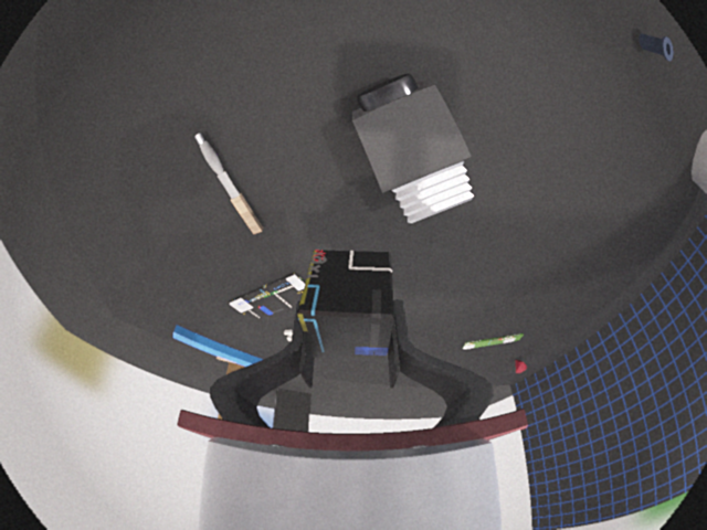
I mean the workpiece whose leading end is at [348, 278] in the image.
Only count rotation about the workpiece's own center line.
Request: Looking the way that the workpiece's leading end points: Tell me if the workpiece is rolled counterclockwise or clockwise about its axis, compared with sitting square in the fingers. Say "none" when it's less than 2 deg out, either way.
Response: counterclockwise

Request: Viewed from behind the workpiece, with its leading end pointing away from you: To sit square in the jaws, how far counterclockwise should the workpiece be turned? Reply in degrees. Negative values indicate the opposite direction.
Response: -4

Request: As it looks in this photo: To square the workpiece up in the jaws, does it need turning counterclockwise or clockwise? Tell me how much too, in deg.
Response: 4 deg counterclockwise

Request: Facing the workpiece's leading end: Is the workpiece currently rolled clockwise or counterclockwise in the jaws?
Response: clockwise
